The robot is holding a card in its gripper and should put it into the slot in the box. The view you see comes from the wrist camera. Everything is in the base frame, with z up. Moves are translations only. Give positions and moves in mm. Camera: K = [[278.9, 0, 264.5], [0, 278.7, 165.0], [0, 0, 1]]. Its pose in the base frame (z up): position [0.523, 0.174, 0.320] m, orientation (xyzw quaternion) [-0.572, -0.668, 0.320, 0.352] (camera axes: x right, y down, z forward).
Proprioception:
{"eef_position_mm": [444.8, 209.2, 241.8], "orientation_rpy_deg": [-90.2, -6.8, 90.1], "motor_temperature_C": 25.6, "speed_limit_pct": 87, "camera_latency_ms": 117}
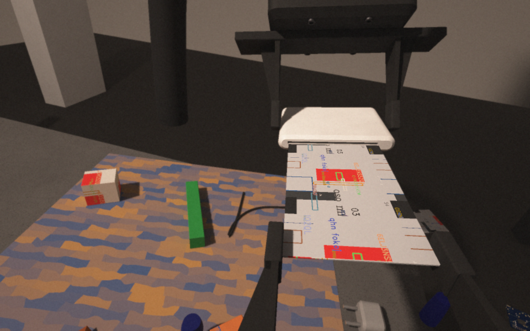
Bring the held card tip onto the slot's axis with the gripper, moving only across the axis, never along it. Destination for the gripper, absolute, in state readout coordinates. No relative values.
[444.8, 209.0, 241.9]

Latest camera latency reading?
117 ms
